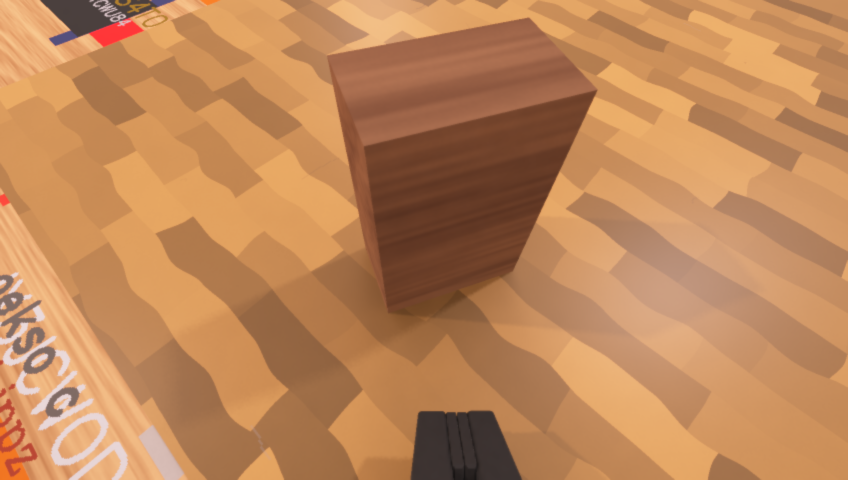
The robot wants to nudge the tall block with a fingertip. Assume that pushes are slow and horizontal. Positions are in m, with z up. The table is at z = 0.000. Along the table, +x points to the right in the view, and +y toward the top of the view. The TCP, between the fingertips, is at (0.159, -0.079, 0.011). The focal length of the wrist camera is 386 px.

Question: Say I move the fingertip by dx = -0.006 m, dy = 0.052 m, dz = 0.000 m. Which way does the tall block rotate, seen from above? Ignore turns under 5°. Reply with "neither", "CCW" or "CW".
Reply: CW

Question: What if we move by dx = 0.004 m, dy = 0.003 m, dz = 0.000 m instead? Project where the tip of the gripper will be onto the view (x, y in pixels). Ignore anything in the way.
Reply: (471, 434)

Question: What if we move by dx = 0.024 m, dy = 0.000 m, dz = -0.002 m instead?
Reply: (550, 447)

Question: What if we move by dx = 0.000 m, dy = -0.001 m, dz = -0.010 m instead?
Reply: (451, 456)
